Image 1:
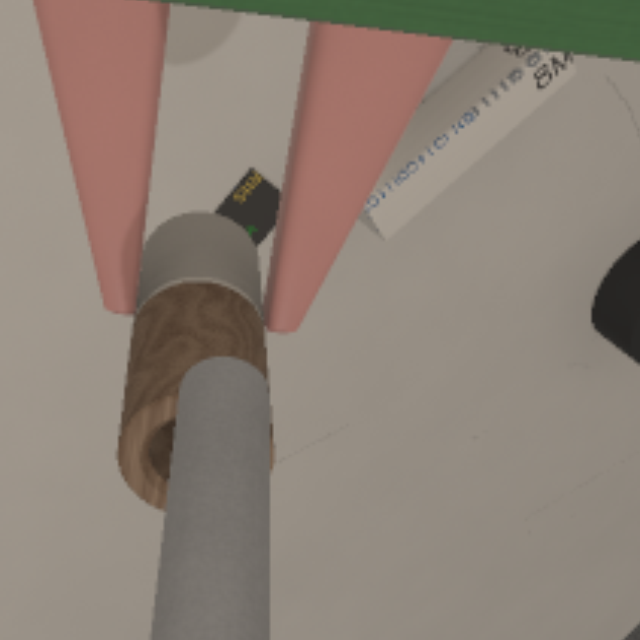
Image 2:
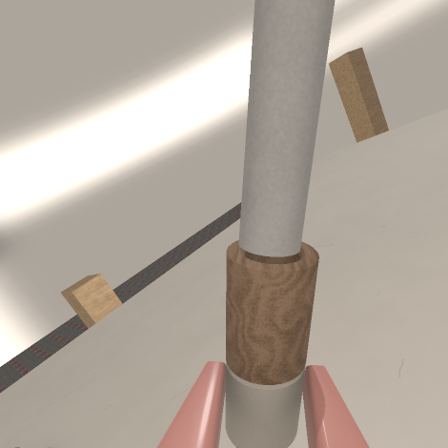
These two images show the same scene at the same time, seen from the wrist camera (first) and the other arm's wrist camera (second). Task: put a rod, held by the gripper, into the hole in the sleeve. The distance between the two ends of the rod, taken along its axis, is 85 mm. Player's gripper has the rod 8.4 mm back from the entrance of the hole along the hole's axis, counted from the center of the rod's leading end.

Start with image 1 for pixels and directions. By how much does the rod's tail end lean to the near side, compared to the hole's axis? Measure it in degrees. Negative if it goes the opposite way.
-1

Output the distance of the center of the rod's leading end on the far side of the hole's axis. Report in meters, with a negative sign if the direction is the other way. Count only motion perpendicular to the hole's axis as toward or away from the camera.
-0.0181

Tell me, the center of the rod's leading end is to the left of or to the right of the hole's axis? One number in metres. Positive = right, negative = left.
0.0041

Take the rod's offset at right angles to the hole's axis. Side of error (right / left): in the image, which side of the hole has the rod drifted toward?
Right
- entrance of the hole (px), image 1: [195, 459]
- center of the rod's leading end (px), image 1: [224, 393]
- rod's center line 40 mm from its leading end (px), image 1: [211, 618]
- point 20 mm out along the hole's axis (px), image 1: [194, 550]
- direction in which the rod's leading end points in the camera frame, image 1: [0.05, -0.56, 0.83]
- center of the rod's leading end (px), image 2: [269, 245]
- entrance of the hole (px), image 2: [272, 250]
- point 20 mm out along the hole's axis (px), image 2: [277, 172]
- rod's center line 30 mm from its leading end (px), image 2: [286, 76]
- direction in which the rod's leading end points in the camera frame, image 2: [-0.09, 0.93, 0.37]
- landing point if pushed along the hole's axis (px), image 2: [267, 282]
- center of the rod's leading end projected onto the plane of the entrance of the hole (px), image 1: [223, 360]

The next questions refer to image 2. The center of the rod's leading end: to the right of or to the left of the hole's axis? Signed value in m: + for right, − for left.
-0.0008

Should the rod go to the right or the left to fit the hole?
It should go to the right.
